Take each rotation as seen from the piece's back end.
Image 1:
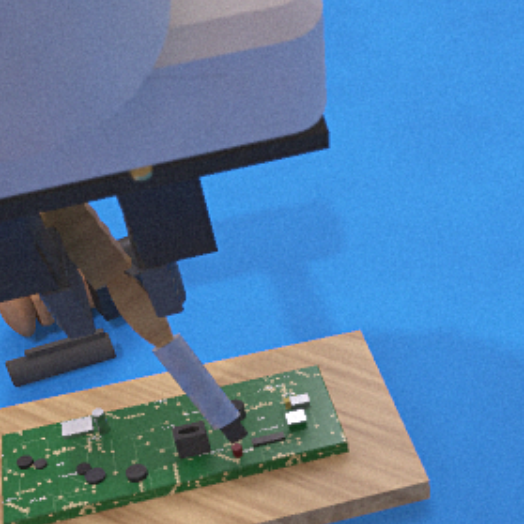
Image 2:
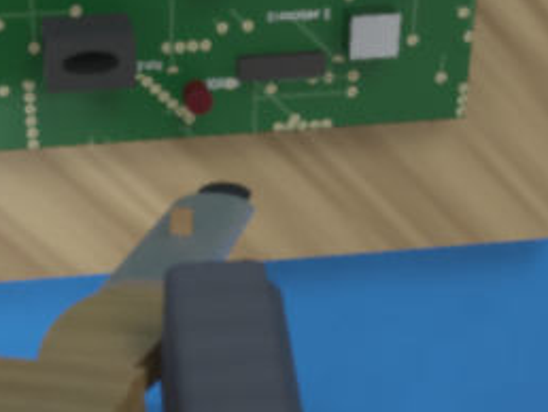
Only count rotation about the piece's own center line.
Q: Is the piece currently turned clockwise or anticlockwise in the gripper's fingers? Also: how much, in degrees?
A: Clockwise, 2°
